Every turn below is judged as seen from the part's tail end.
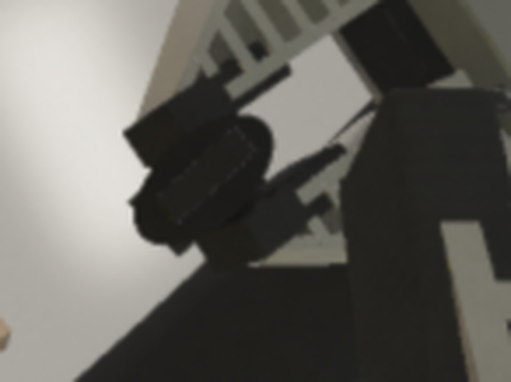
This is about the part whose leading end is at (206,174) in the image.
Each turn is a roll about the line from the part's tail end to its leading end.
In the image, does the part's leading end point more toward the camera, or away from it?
Toward
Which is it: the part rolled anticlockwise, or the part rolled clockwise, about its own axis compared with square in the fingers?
Clockwise
